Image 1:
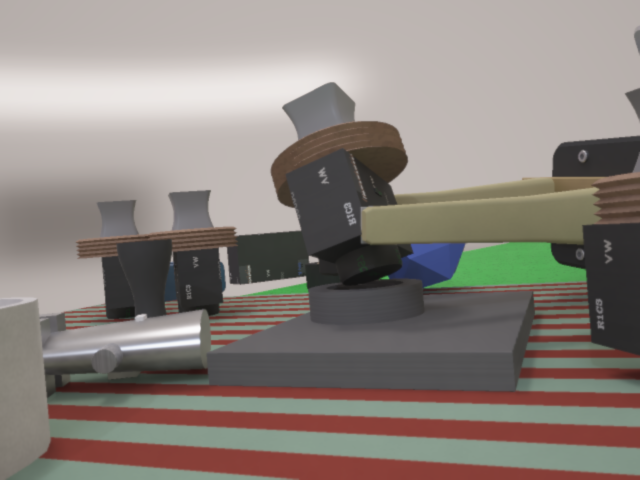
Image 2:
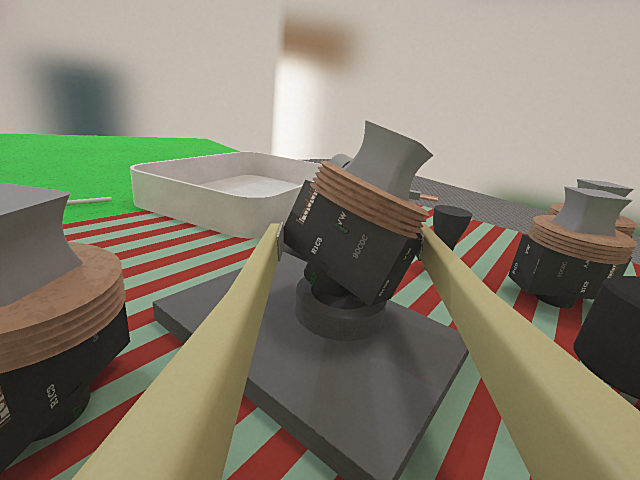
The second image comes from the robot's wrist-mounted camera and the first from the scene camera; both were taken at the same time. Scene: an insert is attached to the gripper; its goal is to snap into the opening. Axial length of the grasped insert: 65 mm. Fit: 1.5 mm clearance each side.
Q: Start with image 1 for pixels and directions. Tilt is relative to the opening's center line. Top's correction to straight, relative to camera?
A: 16° toward the camera.

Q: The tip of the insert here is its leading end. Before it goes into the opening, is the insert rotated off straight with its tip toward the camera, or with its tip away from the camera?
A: It's rotated with its tip toward the camera.

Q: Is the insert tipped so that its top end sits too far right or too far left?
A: left

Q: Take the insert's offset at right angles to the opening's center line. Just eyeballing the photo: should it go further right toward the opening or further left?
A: It should go further left.

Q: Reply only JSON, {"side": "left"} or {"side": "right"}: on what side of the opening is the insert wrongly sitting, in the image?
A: {"side": "right"}

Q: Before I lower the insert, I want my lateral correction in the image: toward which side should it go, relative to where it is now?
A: The left.

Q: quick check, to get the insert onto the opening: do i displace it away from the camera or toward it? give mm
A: away from the camera, 6.6 mm

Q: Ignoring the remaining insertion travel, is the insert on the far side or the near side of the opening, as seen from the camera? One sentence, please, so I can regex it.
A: It is on the near side.
